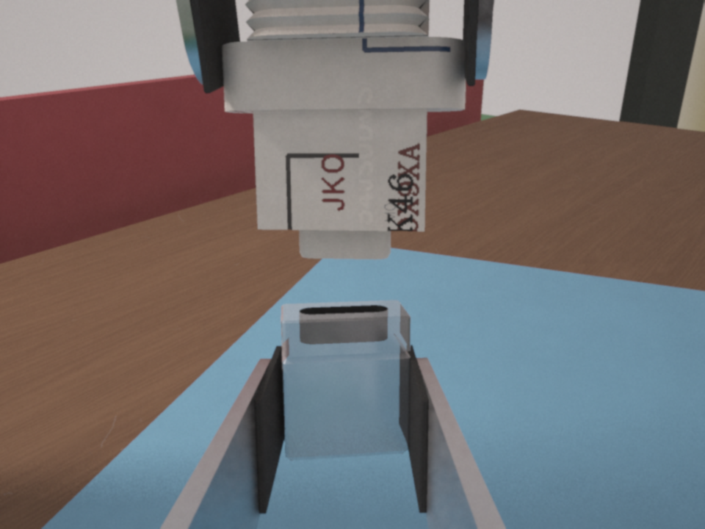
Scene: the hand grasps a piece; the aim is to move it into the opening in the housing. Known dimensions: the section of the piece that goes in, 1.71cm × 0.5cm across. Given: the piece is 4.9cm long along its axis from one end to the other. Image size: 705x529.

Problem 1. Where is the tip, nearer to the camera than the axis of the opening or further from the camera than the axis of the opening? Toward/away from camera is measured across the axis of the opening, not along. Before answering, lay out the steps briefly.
Tip at [344, 256], opening at [343, 309]
Gap along the axis ≈ 10.9 mm
Pushed straight in, it lands at [345, 312]
Its miss has a component of 2.8 px nearer to the camera
Scale that way ≈ 1.47 px/mm
Offset = 2.8 / 1.47 = 1.9 mm
=> nearer

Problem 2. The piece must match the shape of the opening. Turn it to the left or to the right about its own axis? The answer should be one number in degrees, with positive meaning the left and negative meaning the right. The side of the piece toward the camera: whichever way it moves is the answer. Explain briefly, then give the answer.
Across its tip, its midline runs from [302, 255] to [387, 257]
Matched to the opening, that would run from [301, 257] to [387, 255]
So it's rolled about 13° to the left
=> -13

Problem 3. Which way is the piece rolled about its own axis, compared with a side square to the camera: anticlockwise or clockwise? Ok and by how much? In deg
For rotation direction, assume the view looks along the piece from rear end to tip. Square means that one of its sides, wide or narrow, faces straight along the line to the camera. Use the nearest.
8° clockwise

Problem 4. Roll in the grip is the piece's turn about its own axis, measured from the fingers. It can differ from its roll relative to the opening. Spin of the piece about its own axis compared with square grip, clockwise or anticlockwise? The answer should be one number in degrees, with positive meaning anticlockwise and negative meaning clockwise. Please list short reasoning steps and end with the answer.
Across its tip, its midline runs from [302, 255] to [387, 257]
Square in the fingers, that would run from [302, 255] to [387, 257]
So it's rolled about 0°
=> 0
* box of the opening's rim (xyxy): [299, 305, 387, 314]
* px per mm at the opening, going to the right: 5.2
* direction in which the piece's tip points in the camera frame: [0.01, 0.98, 0.21]
